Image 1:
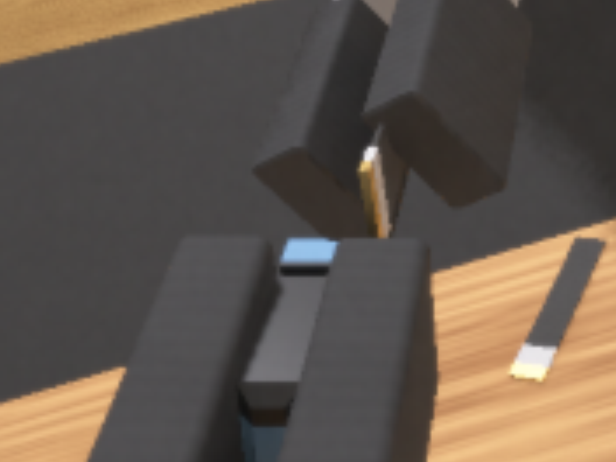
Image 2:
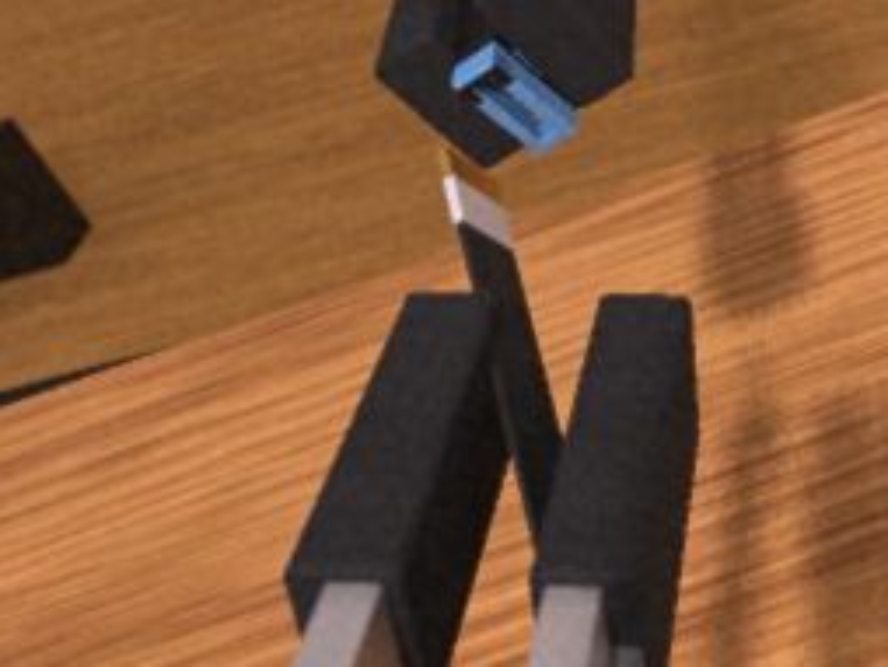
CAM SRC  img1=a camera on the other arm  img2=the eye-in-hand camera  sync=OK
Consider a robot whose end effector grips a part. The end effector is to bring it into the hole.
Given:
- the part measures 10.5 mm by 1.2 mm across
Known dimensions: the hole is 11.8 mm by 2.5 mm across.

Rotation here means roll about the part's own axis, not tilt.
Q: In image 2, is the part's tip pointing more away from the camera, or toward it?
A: Away
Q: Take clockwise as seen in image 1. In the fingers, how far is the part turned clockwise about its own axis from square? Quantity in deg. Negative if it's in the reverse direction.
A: 22
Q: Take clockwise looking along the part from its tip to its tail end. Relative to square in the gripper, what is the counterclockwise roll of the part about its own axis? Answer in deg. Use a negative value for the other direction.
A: -22
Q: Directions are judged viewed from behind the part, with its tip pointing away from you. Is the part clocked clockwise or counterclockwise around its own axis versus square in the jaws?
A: Counterclockwise
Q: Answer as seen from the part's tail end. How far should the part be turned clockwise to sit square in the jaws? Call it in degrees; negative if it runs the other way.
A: 22
